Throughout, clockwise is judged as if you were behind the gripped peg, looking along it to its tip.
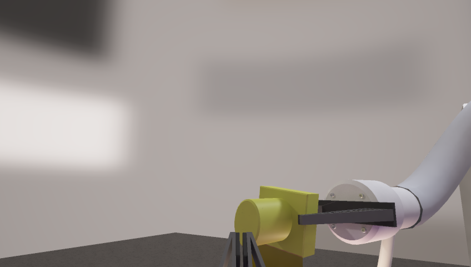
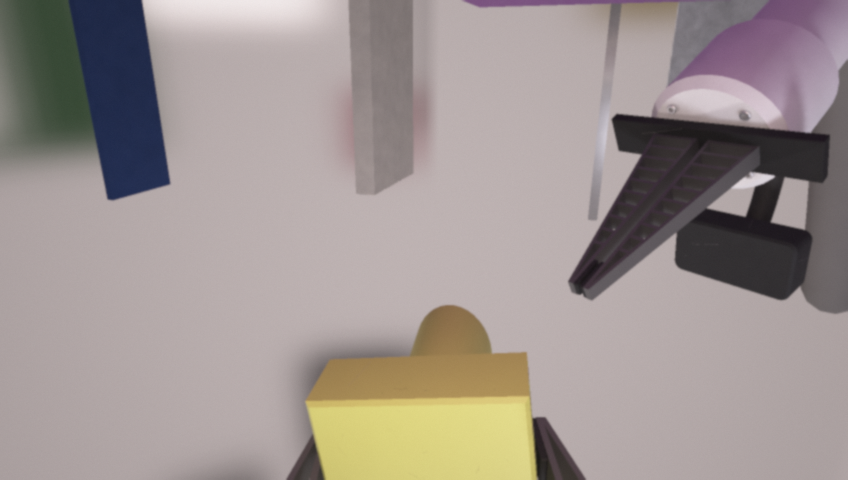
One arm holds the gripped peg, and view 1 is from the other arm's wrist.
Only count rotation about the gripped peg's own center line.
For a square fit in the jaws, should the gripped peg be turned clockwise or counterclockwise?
Clockwise

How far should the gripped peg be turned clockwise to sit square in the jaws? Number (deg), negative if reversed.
8
